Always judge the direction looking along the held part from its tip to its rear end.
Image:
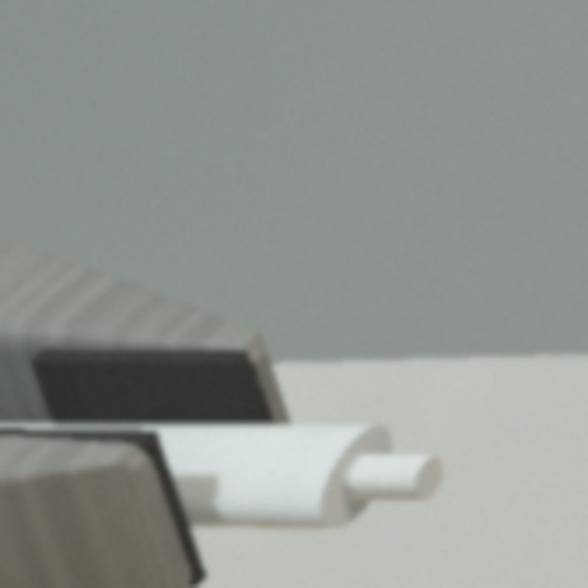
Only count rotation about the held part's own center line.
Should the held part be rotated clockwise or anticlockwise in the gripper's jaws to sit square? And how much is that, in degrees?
11 deg clockwise
